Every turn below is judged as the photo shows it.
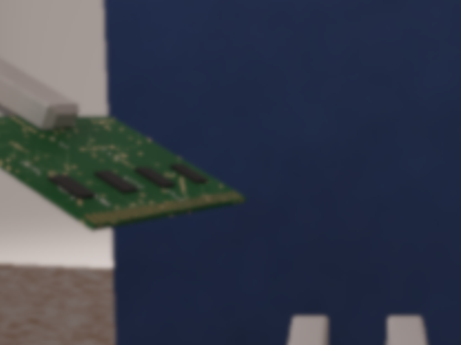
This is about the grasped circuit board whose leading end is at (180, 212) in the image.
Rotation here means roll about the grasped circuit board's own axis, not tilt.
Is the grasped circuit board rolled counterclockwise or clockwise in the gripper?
Clockwise

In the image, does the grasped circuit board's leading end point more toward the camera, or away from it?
Toward

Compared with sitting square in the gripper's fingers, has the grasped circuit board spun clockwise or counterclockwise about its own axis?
Clockwise
